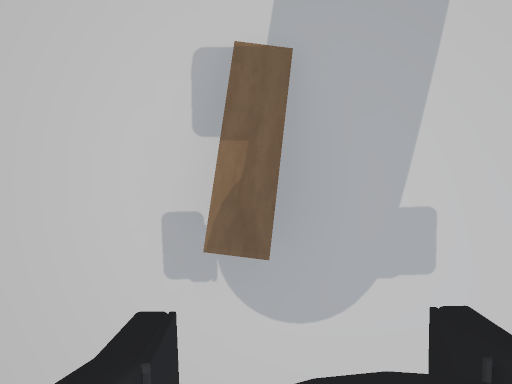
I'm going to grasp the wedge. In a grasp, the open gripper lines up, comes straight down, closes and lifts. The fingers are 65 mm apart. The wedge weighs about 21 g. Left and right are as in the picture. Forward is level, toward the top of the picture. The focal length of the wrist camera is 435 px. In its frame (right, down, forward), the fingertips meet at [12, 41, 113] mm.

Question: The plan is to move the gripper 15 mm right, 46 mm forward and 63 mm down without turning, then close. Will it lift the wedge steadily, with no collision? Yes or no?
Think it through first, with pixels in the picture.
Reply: Open fingertips: [243, 164] and [409, 160]
Their height above the table: 15 mm
Way in: a finger hits the wedge at [218, 194].
Answer: No

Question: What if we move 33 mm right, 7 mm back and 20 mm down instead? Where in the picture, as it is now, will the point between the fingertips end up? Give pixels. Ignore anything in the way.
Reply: [404, 341]

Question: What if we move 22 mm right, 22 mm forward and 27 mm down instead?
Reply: [364, 244]

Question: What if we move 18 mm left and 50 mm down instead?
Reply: [242, 287]

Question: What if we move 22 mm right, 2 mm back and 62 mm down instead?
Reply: [343, 282]

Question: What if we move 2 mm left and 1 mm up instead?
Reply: [294, 351]

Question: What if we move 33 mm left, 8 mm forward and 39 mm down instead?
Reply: [196, 275]

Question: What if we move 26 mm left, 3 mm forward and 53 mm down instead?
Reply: [221, 277]

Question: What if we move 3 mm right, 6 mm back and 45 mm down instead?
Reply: [299, 306]
